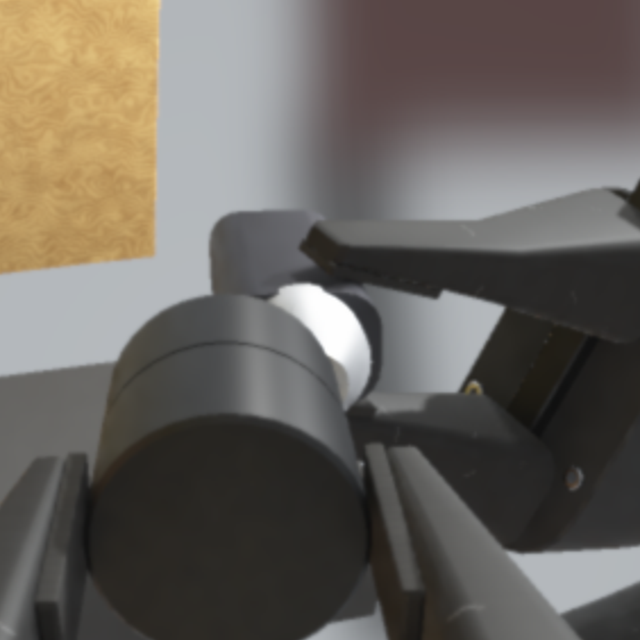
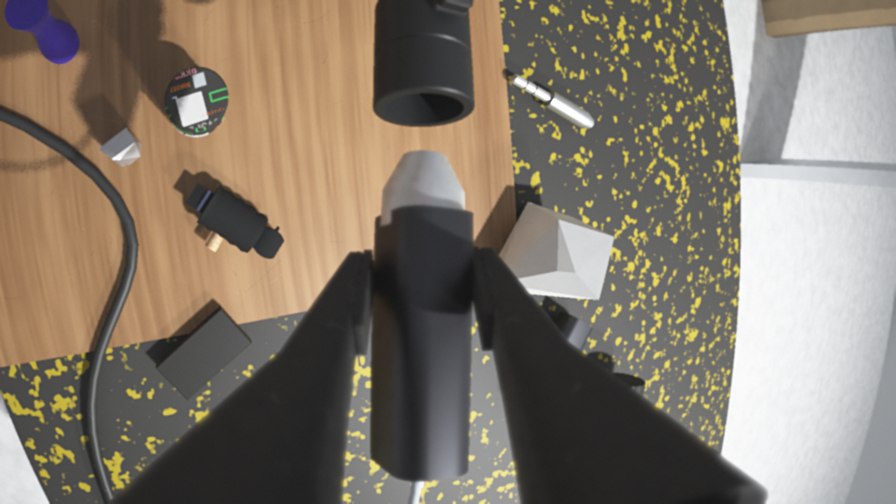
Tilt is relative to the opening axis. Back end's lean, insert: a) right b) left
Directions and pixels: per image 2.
b
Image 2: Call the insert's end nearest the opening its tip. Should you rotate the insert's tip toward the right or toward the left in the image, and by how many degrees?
Toward the left, 3°
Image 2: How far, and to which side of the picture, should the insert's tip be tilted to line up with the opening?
3° to the left
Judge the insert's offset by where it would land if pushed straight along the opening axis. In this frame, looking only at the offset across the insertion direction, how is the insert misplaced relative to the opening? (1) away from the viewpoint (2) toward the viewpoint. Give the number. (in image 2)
2
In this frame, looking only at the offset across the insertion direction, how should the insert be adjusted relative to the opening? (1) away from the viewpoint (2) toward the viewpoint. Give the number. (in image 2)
1
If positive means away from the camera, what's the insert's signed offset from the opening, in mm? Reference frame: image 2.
-14.3 mm
